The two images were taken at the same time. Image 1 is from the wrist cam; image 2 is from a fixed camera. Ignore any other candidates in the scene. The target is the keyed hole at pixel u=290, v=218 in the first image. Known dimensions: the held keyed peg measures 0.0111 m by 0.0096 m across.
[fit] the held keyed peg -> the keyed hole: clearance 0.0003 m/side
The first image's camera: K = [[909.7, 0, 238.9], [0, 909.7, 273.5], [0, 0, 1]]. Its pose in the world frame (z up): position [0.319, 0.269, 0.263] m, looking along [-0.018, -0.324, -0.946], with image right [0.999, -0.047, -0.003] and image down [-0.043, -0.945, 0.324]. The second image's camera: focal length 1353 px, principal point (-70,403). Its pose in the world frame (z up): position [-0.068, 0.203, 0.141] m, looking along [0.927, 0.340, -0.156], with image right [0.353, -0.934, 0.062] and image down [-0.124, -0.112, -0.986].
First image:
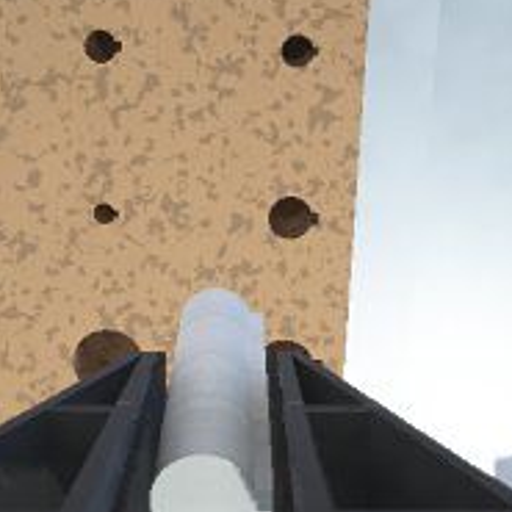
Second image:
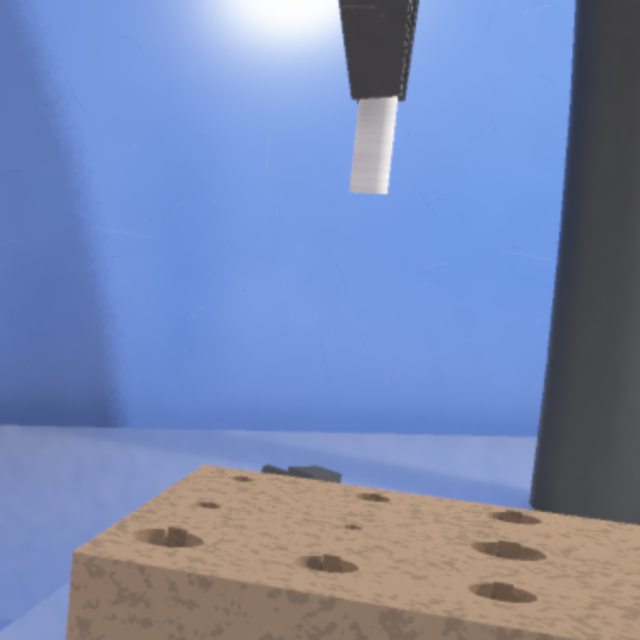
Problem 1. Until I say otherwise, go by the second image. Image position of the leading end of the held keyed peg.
(368,193)
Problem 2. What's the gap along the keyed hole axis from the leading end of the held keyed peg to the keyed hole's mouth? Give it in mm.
84.5 mm
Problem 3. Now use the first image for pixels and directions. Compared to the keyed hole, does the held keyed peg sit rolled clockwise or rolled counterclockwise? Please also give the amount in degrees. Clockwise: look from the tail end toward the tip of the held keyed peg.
counterclockwise, 1 degree
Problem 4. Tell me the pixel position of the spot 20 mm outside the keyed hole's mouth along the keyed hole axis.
(295,244)
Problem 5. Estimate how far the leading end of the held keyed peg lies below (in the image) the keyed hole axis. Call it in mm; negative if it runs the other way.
-8.8
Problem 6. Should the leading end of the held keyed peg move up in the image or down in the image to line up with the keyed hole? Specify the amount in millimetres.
down, 8.8 mm
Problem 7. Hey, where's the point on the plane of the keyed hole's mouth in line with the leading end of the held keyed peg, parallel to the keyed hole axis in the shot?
(226,180)
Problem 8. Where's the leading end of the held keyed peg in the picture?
(216,321)
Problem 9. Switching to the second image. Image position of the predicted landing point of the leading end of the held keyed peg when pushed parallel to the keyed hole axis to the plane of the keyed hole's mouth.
(333,502)
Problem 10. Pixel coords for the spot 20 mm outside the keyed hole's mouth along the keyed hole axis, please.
(380,428)
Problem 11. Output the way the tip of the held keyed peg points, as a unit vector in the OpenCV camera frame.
[-0.06, 0.99, 0.16]
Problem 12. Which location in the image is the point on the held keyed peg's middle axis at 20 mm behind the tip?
(376,116)
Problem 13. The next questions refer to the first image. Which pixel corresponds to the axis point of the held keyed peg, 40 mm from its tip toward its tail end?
(204,479)
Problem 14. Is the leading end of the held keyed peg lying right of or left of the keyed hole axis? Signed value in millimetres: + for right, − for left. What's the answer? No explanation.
-14.5
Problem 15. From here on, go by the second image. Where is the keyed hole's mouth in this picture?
(372,497)
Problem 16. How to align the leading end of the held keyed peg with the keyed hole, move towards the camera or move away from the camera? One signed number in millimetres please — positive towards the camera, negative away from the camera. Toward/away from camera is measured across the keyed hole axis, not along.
-13.7
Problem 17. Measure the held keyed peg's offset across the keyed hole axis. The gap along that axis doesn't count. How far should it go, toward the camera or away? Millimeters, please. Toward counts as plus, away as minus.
-13.7 mm
